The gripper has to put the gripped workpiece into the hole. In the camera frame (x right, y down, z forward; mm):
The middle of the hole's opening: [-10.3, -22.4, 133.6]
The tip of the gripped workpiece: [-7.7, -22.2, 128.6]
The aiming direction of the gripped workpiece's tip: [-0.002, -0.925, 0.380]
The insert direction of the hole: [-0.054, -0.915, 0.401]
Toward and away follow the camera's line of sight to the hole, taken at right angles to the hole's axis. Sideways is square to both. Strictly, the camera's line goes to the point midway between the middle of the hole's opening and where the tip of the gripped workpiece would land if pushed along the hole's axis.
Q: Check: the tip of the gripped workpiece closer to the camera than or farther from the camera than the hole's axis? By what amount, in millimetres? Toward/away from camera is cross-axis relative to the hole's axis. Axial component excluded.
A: 4.6 mm closer
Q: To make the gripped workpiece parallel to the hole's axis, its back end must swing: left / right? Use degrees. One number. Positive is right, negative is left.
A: 2.9
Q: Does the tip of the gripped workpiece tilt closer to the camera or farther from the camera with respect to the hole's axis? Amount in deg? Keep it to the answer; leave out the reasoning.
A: 1.4° closer
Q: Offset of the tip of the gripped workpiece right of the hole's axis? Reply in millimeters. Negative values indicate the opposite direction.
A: 2.3
